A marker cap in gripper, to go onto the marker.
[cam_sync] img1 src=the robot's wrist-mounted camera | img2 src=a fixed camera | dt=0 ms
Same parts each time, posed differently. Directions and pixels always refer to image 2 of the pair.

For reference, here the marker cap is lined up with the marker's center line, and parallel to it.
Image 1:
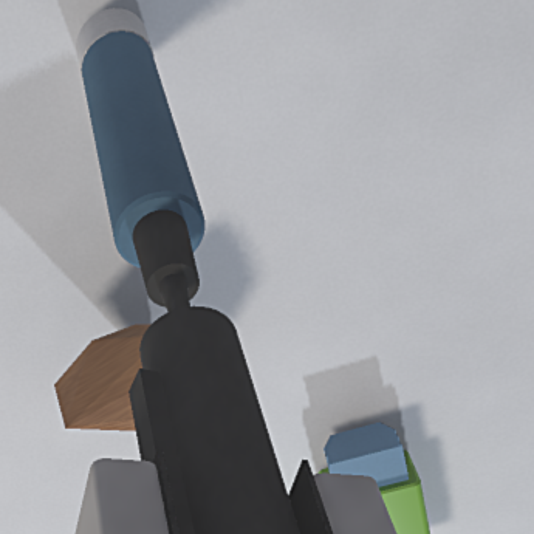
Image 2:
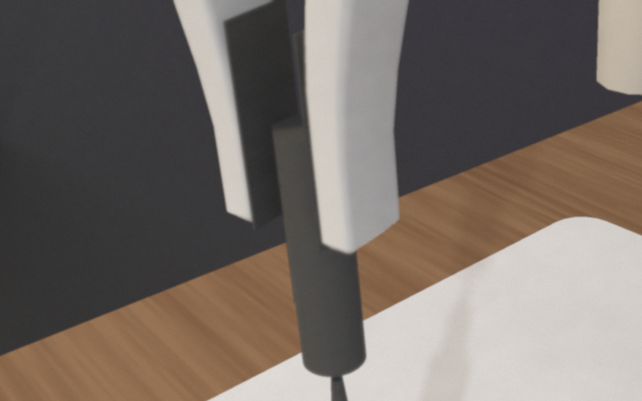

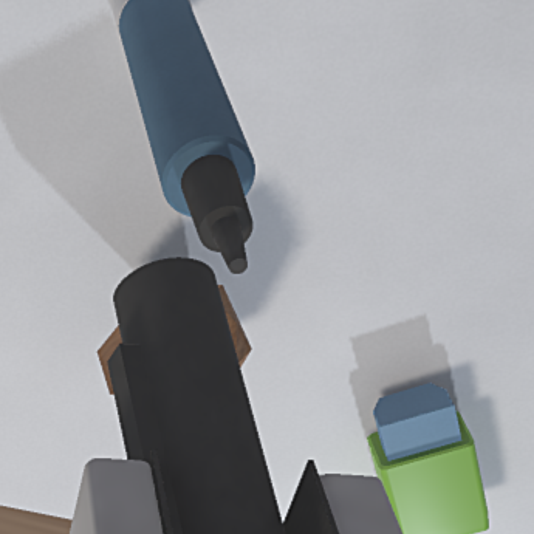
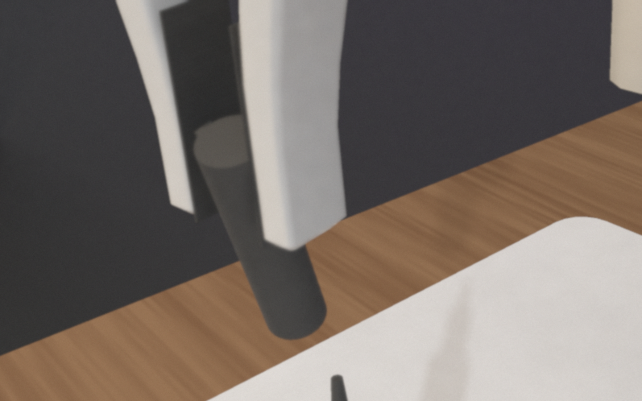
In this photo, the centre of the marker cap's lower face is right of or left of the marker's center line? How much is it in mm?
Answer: 6.0 mm left
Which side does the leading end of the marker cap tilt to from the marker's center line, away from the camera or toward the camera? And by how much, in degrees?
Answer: 19° away
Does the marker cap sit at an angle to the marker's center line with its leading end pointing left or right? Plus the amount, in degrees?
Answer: 8° right
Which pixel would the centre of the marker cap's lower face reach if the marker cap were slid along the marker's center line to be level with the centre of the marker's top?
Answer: [301, 354]
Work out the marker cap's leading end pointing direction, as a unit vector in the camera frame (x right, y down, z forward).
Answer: [0.18, 0.64, 0.74]
